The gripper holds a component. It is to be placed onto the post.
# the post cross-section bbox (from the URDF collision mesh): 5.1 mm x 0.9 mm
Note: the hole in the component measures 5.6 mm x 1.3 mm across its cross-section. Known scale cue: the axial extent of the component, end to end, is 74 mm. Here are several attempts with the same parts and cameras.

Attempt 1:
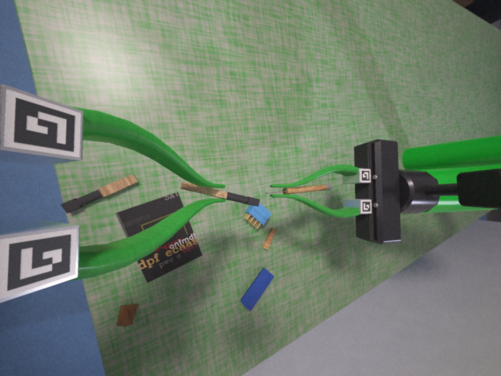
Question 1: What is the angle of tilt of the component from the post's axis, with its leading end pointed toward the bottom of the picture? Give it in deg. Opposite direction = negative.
17

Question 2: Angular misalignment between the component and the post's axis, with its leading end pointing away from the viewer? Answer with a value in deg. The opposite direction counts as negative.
7
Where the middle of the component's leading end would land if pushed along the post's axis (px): (267, 201)

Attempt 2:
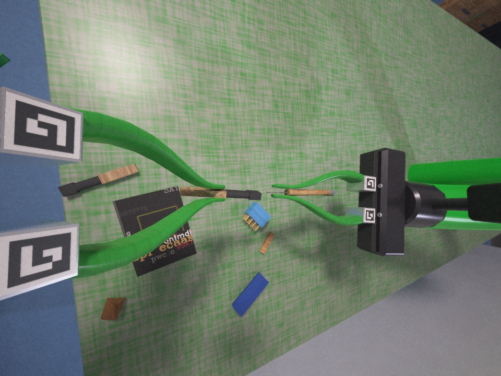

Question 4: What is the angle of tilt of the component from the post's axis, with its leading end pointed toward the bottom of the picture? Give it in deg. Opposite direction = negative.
3

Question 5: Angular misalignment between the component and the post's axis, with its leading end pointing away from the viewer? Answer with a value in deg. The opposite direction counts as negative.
0
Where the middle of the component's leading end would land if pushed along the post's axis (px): (267, 195)

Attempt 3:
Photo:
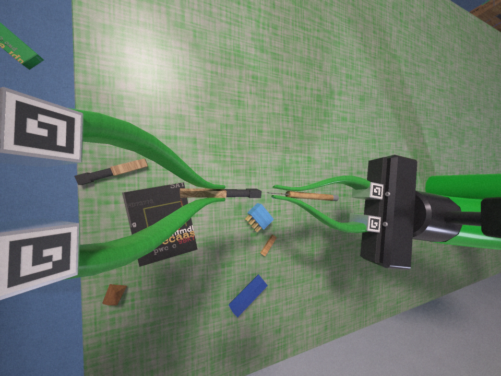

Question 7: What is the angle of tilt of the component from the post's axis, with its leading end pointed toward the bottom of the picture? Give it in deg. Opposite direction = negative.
-4

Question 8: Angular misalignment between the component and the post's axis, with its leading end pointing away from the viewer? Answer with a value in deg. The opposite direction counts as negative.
4
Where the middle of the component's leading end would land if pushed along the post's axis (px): (268, 193)

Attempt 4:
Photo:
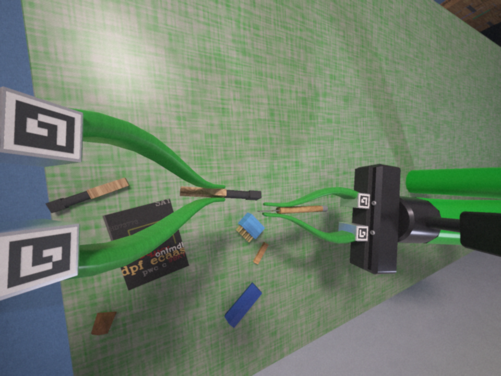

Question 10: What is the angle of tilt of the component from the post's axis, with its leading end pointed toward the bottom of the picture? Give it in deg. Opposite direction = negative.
3
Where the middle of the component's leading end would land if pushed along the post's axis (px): (259, 195)

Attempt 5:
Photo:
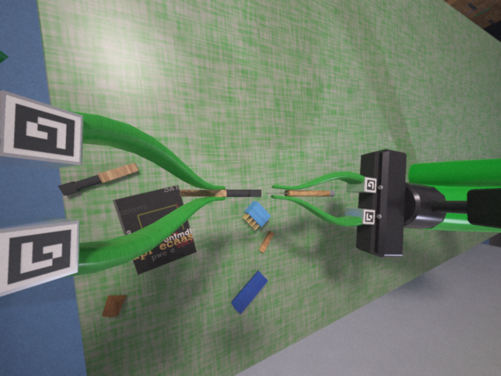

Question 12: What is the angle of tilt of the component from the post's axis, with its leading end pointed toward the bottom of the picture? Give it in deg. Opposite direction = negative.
0

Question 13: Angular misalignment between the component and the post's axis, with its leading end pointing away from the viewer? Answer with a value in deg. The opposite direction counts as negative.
0
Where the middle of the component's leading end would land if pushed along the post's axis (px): (267, 193)

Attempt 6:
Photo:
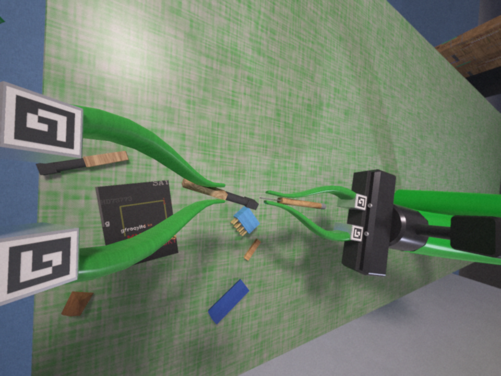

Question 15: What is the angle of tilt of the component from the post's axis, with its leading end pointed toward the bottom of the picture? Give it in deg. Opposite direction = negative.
9

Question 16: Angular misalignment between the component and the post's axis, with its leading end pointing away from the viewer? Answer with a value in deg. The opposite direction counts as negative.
4
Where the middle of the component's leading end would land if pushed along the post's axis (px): (257, 205)

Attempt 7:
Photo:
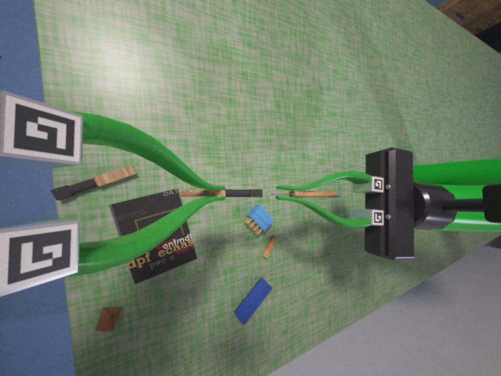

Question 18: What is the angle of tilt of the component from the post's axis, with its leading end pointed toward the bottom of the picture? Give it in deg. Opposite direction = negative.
0

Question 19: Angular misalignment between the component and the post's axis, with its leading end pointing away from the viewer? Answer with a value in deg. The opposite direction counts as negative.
-8
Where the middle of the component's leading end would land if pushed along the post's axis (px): (270, 193)

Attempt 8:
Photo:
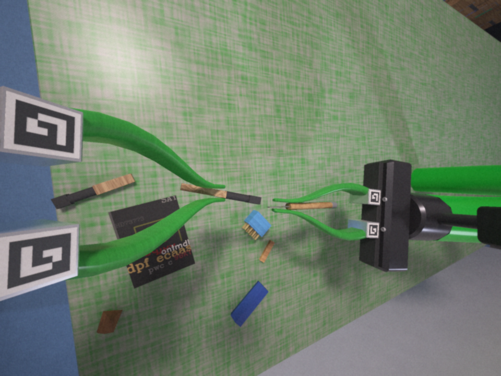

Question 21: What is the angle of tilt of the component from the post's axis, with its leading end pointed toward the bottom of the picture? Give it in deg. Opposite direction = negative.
10

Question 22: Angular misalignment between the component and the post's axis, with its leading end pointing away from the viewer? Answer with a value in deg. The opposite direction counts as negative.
1
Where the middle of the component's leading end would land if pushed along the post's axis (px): (265, 200)
